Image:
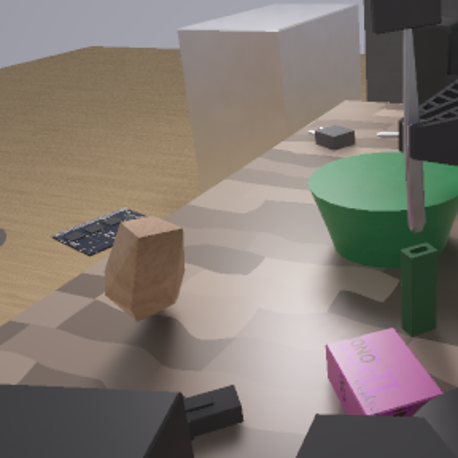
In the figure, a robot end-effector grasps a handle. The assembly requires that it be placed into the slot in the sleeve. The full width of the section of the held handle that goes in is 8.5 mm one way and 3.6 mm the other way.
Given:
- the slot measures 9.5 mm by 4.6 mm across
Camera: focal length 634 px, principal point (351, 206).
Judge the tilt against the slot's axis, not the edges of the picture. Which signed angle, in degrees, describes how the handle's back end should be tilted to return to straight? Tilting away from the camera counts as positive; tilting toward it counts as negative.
+2°
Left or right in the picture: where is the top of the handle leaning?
Left
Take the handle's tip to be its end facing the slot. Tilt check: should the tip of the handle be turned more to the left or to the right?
left
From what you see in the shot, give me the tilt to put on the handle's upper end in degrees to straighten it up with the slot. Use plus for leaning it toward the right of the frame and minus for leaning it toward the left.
2°
